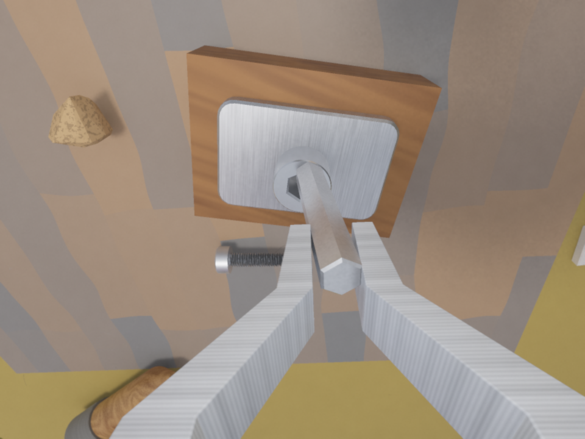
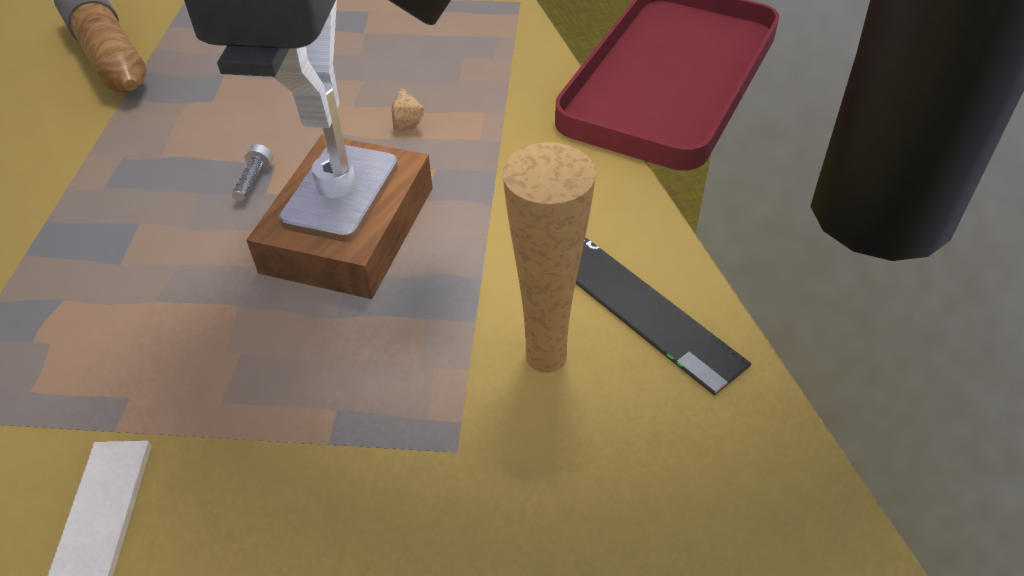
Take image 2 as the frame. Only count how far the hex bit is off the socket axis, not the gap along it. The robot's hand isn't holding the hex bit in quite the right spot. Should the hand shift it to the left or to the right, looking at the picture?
It should shift it to the left.
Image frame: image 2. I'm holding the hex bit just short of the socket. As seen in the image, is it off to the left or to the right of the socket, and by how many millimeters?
To the right, 4.0 mm
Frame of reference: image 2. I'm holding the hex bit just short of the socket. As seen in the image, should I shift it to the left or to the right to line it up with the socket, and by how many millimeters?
To the left, 4.0 mm
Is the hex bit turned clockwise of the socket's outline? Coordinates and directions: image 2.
No.
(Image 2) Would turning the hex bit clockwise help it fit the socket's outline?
Yes.
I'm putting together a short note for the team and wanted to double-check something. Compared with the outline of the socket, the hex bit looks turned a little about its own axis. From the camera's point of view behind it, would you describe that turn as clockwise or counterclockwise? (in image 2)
Counterclockwise
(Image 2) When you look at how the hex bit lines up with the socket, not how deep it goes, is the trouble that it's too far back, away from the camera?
No
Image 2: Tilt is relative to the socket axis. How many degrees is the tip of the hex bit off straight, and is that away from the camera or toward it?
7°, away from the camera
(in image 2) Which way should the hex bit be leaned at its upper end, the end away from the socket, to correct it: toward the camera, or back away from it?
Back away from it
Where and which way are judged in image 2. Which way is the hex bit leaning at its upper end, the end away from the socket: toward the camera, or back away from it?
Toward the camera
